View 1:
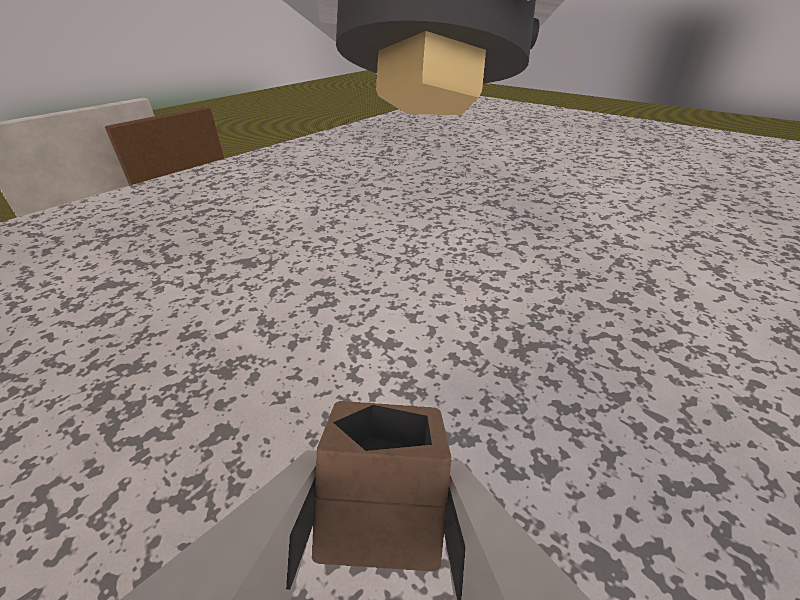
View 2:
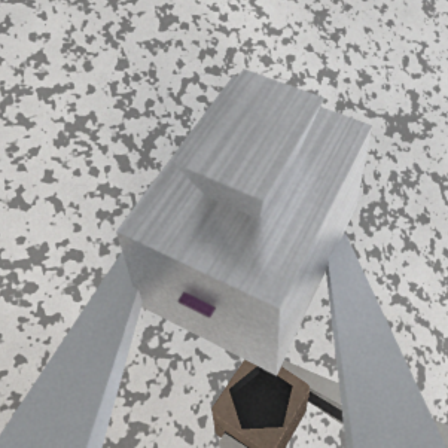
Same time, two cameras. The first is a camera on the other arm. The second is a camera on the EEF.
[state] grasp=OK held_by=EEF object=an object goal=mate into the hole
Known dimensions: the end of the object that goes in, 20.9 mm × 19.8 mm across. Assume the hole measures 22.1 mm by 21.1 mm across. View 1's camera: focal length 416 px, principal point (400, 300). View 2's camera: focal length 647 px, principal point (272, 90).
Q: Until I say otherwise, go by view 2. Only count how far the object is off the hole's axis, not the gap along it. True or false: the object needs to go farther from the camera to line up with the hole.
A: False

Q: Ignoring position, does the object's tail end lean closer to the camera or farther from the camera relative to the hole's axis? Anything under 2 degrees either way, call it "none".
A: none

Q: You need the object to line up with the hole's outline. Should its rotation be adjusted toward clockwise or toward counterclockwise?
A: It should be adjusted toward clockwise.

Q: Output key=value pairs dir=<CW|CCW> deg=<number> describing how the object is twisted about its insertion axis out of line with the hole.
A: dir=CCW deg=7

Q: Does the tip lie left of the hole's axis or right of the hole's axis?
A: left

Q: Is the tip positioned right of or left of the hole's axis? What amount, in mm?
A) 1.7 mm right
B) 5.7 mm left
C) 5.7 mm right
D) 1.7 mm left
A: D
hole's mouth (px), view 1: (386, 426)
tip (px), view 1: (429, 102)
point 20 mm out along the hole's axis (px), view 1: (392, 336)
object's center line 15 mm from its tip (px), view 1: (435, 22)
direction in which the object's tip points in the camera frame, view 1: [-0.07, 0.99, 0.15]
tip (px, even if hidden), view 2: (254, 290)
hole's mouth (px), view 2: (261, 398)
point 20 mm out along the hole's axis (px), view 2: (261, 377)
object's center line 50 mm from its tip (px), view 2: (253, 182)
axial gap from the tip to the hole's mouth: 68.1 mm
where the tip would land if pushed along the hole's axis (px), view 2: (256, 380)
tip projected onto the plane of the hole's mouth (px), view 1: (404, 418)
